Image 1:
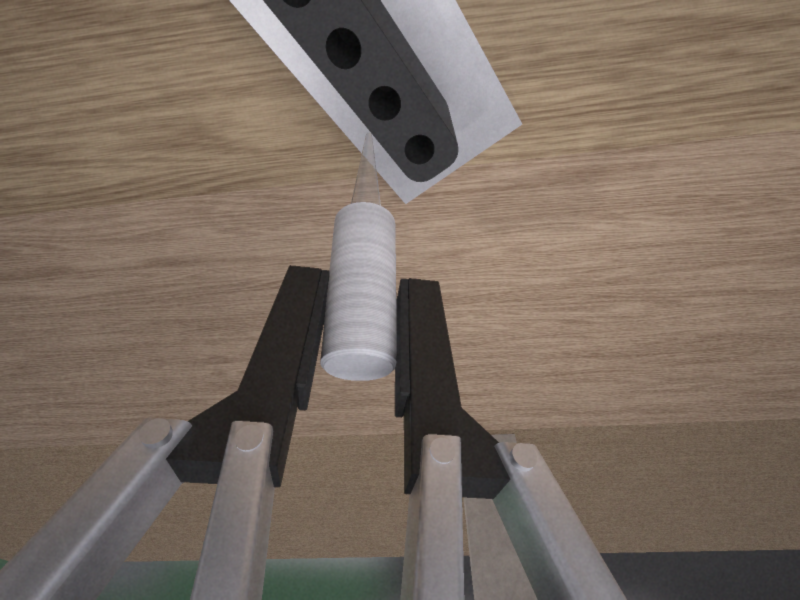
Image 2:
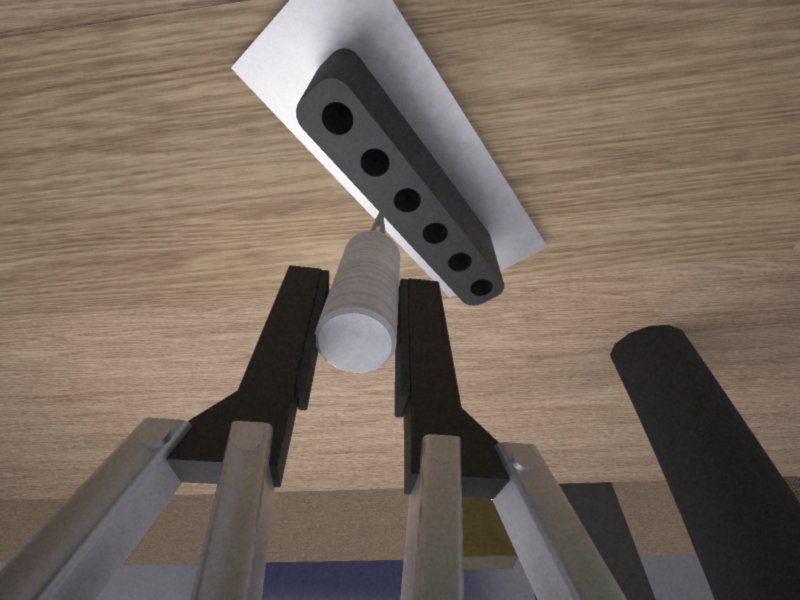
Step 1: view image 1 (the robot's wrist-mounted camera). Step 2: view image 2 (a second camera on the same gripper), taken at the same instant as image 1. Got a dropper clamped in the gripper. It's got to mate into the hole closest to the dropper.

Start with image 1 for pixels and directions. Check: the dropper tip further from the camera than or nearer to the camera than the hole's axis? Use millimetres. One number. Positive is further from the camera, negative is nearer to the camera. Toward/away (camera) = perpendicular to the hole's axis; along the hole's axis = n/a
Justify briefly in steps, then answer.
Image 1: tip at (368, 135), hole at (384, 103)
Image 2: tip at (380, 214), hole at (375, 162)
Let g be the gap along the axis, d the offset away from image 1's camera, and s the offset to the right in image 1
s ≈ -4.8 mm
In image 1 it looks 10.9 mm out along the axis: 0.3 g + 0.95 d + 0.04 s = 10.9
In image 2 it looks 20.2 mm out along the axis: 0.42 g - 0.91 d - 0.01 s = 20.2
Solving: g = 43.5 mm, d = -2.1 mm
Answer: -2.1
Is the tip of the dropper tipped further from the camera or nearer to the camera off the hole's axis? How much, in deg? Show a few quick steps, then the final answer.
Tip at (368, 135)
50 mm back along its center line: (364, 239)
If it were straight, that would be at (357, 207)
The difference has a component of 33.3 px further from the camera
At about 2.96 px/mm, that's 33.3 / 2.96 = 11.2 mm
Its rear end leans asin(11.2 / 50) = 13° that way, so its tip points nearer to the camera
Answer: nearer, 13°
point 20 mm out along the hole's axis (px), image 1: (383, 119)
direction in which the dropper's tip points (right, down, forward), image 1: [-0.02, -0.85, 0.53]
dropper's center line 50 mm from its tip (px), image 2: (370, 265)
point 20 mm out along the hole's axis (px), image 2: (372, 181)
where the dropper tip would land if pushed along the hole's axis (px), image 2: (384, 168)
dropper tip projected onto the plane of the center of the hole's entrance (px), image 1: (374, 96)
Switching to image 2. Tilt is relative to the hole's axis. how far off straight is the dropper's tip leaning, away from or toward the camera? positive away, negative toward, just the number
+13°
